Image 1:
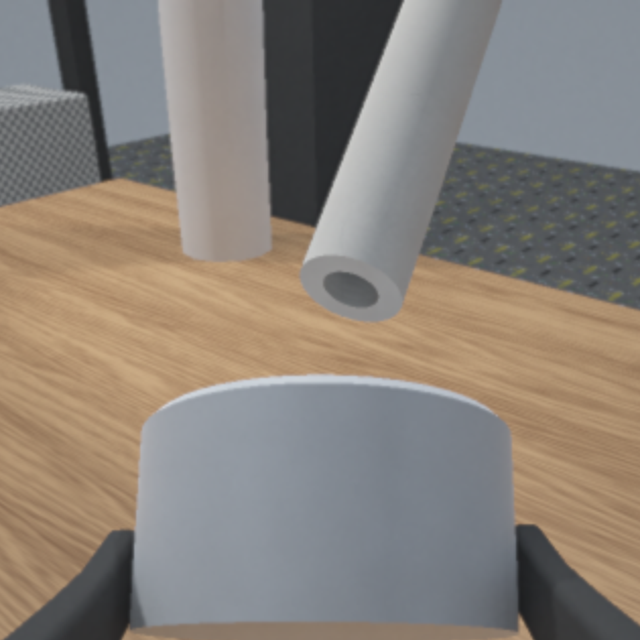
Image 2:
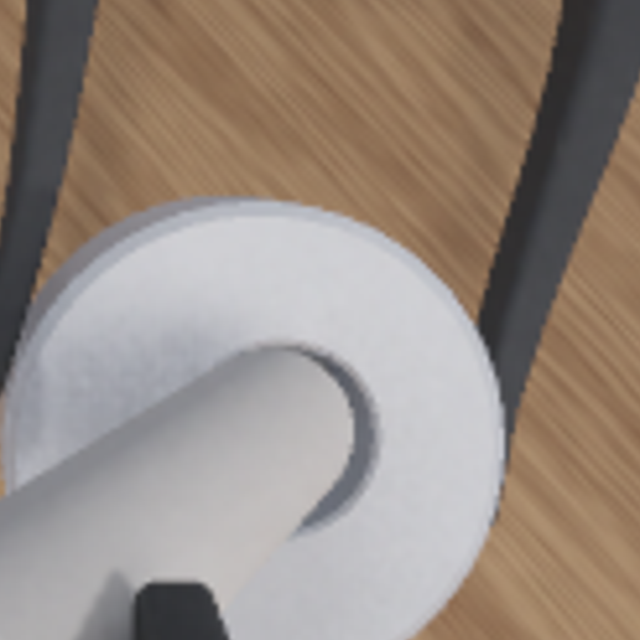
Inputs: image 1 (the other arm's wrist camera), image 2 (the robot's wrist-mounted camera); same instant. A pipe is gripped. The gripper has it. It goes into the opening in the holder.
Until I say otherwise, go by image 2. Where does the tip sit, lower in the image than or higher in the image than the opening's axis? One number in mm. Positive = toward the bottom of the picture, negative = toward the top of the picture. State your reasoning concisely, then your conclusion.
Tip at (270, 430), opening at (279, 439)
Gap along the axis ≈ 23.1 mm
Pushed straight in, it lands at (241, 404)
Its miss has a component of 35.9 px toward the top of the picture
Scale that way ≈ 8.51 px/mm
Offset = 35.9 / 8.51 = 4.2 mm
=> -4.2
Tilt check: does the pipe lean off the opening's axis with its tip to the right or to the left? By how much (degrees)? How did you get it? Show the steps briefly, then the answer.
Tip at (270, 430)
50 mm back along its center line: (162, 520)
If it were straight, that would be at (356, 510)
The difference has a component of 189.1 px to the left
At about 12.02 px/mm, that's 189.1 / 12.02 = 15.7 mm
Its rear end leans asin(15.7 / 50) = 18° that way, so its tip points to the right
=> 18° right
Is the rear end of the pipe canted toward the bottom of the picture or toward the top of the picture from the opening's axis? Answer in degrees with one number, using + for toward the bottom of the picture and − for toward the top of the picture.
1
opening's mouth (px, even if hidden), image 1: (314, 430)
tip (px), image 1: (350, 290)
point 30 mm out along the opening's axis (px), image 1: (317, 258)
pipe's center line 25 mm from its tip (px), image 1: (392, 172)
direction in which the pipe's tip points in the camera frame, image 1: [-0.29, 0.89, -0.34]
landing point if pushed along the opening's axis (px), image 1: (350, 426)
